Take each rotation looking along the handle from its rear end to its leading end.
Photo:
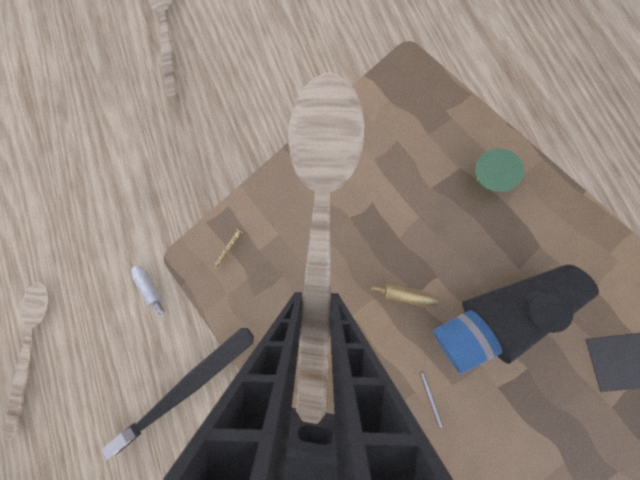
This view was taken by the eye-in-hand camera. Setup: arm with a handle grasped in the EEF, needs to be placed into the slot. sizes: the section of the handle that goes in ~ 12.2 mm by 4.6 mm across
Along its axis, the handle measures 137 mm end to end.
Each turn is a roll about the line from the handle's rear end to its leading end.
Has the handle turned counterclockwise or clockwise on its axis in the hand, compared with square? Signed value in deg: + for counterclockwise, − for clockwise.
-9
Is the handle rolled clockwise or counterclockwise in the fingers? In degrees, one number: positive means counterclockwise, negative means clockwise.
-9
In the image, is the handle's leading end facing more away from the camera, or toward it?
away
